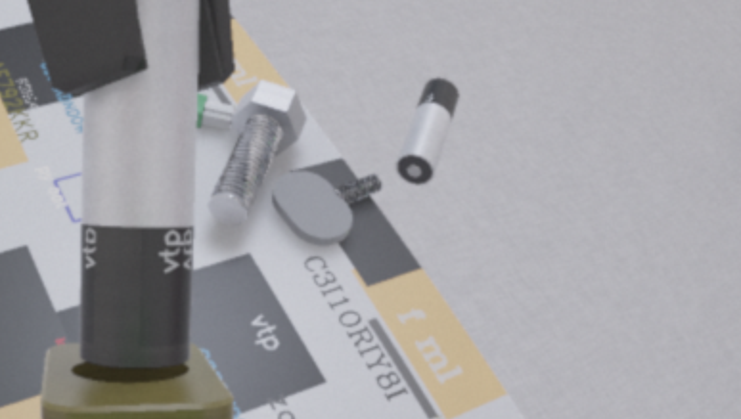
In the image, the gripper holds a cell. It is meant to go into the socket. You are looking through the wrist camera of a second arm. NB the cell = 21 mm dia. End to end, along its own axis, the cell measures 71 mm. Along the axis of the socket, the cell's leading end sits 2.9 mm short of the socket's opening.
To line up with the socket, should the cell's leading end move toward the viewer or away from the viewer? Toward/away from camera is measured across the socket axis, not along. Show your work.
Tip at (134, 358), socket at (130, 368)
Gap along the axis ≈ 2.9 mm
Pushed straight in, it lands at (134, 372)
Its miss has a component of 4.0 px toward the viewer
Scale that way ≈ 1.19 px/mm
Offset = 4.0 / 1.19 = 3.4 mm
Final answer: away

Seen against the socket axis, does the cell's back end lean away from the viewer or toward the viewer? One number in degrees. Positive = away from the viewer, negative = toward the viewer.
1

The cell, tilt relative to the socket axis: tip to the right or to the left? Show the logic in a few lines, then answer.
Tip at (134, 358)
50 mm back along its center line: (140, 91)
If it were straight, that would be at (132, 90)
The difference has a component of 8.3 px to the right
At about 5.44 px/mm, that's 8.3 / 5.44 = 1.5 mm
Its back end leans asin(1.5 / 50) = 2° that way, so its tip points to the left
Final answer: left

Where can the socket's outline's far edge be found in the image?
(130, 356)

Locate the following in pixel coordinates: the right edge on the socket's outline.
(189, 368)

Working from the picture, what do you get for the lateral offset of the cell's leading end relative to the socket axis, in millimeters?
3.5 mm
